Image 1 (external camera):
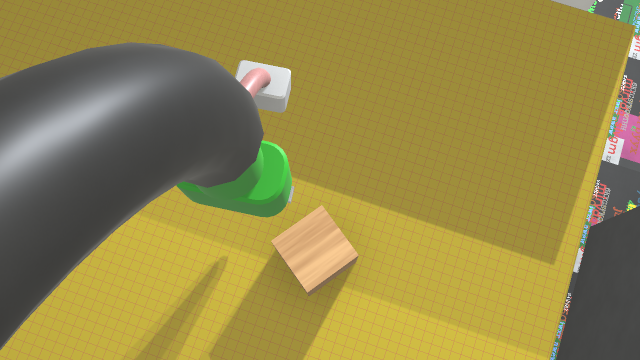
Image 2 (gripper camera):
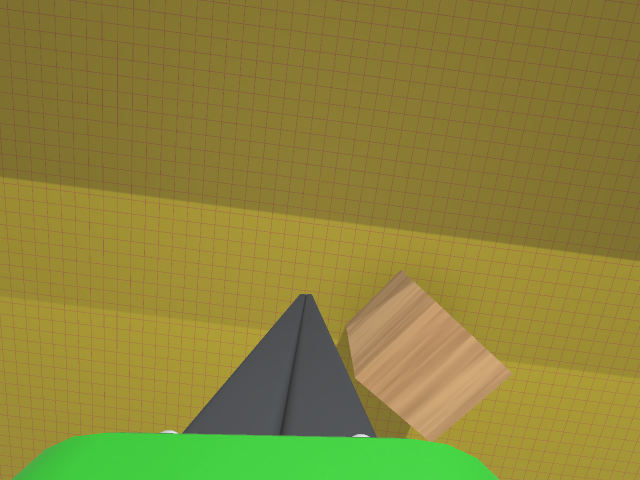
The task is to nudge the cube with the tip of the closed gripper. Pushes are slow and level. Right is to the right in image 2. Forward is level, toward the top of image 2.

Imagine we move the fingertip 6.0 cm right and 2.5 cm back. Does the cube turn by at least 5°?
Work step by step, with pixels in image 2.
The push goes from (306, 299) to (403, 338).
In image 2, it goes mostly right.
The center of mass is at (414, 344).
The push's line passes through the center of mass.
Pushing right, through the center of mass, slides it with almost no turn.
Answer: No

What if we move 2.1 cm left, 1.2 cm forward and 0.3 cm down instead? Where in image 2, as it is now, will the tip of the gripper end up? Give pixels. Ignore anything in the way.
(271, 279)

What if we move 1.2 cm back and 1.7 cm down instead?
(307, 306)
